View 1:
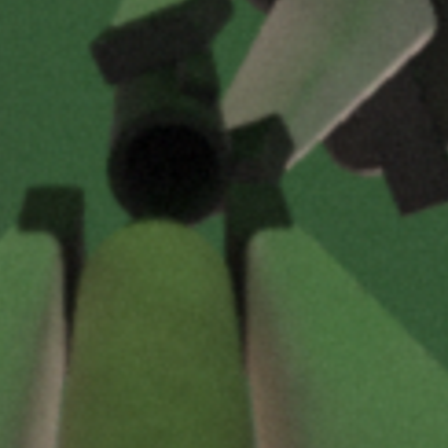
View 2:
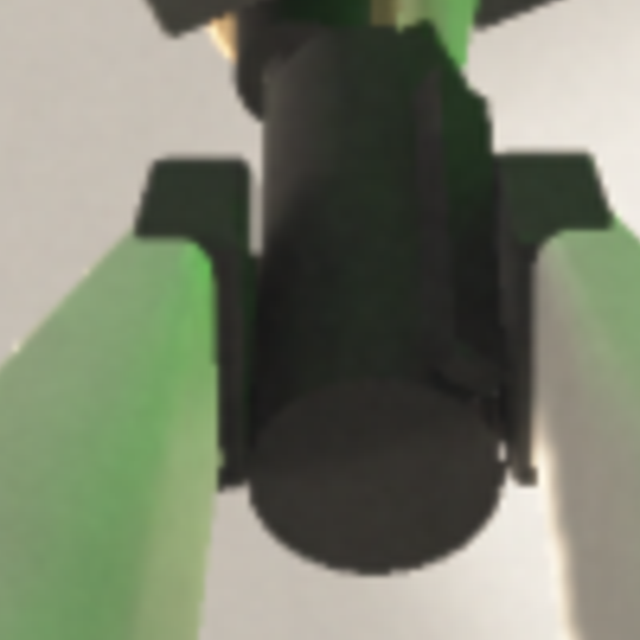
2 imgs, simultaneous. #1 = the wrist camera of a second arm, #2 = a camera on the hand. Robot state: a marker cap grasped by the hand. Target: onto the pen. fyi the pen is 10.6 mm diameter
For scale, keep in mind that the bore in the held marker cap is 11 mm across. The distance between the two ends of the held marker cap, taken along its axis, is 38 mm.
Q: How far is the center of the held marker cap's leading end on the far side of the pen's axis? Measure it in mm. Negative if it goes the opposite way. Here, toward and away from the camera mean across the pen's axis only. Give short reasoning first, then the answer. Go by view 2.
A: View 2: leading end at [369, 113], pen at [299, 129]
View 1: leading end at [170, 170], pen at [154, 237]
Let g be the gap along the axis, d the offset away from view 2's camera, and s the offset to the right in view 2
s ≈ 4.8 mm
In view 2 it looks -1.2 mm out along the axis: 0.53 g + 0.85 d - 0.02 s = -1.2
In view 1 it looks 1.9 mm across the axis (right is positive): -0.91 d - 0.42 s = 1.9
Solving: g = 4.8 mm, d = -4.3 mm
Final answer: -4.3
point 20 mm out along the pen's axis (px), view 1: [154, 187]
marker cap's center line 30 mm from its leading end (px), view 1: [167, 110]
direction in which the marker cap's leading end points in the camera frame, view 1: [-0.05, 0.26, -0.97]
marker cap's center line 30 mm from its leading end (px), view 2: [374, 386]
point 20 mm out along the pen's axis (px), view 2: [294, 296]
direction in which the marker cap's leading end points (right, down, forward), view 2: [0.05, -0.49, 0.87]
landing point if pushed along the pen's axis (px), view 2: [368, 76]
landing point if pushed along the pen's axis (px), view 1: [171, 182]
